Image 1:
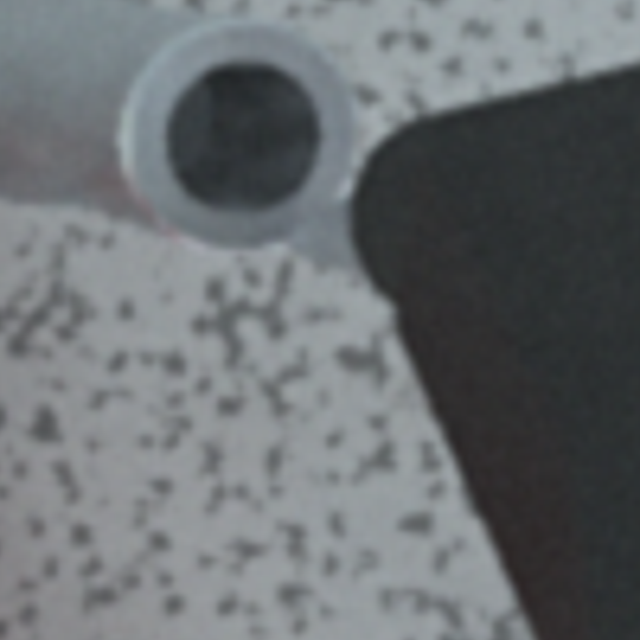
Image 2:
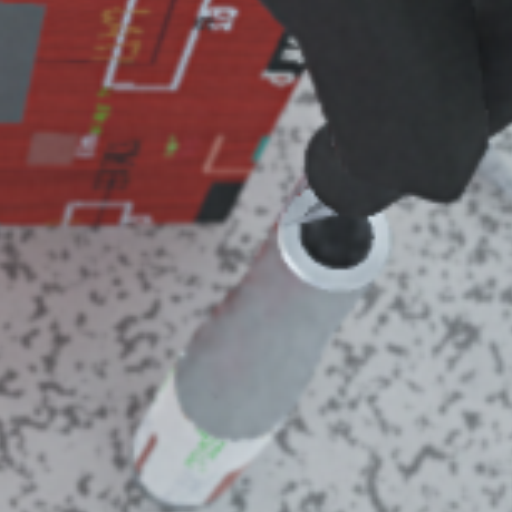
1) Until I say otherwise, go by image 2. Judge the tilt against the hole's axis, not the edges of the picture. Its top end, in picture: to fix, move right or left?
left
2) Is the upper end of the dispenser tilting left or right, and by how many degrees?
Right, 8 degrees
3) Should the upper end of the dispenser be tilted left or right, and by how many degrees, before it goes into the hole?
Left, 8 degrees
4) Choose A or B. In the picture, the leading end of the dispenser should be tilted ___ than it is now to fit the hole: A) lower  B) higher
A
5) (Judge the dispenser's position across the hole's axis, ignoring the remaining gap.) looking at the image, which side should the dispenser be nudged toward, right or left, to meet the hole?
right
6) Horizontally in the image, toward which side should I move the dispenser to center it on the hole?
The right.
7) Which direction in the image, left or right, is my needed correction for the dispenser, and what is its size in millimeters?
Right, 6 mm
